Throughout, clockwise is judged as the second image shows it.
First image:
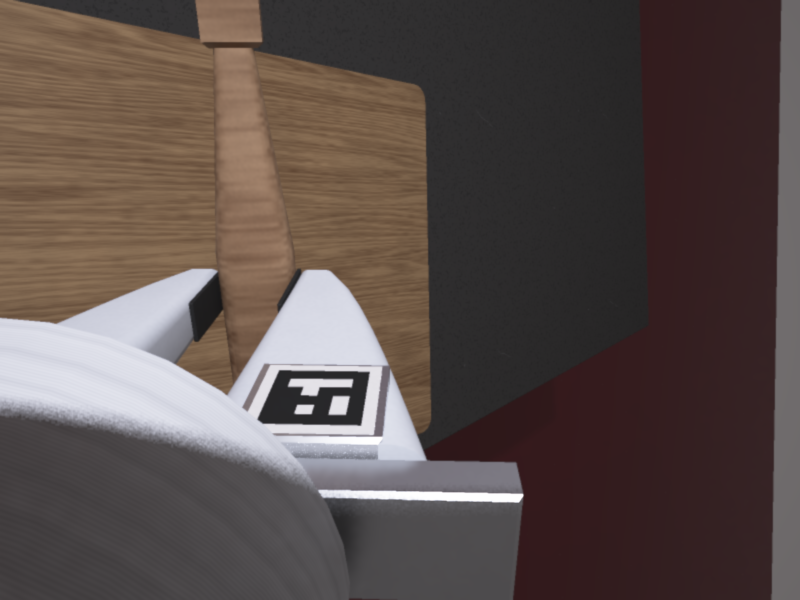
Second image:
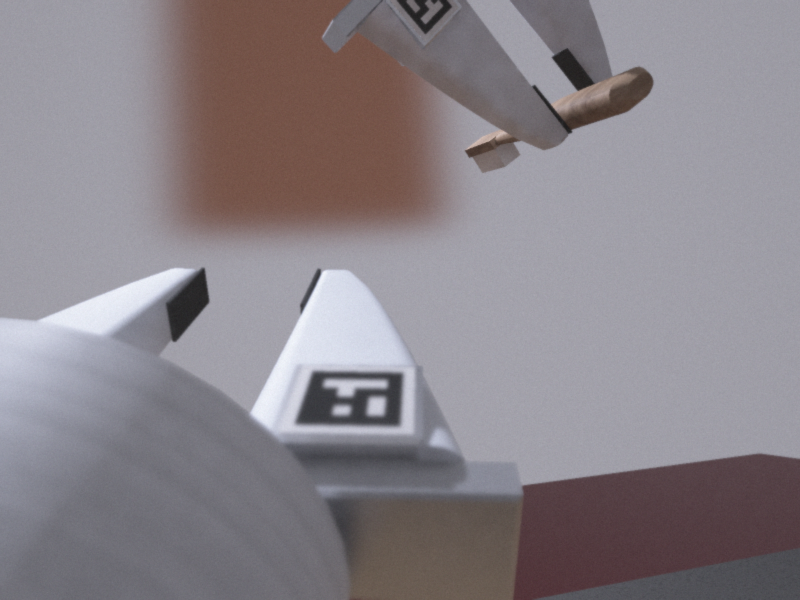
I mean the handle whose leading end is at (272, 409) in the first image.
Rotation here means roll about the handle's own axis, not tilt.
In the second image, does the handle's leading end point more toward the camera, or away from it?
Toward
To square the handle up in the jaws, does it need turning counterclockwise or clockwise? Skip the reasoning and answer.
Counterclockwise
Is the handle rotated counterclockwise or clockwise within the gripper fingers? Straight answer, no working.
Clockwise
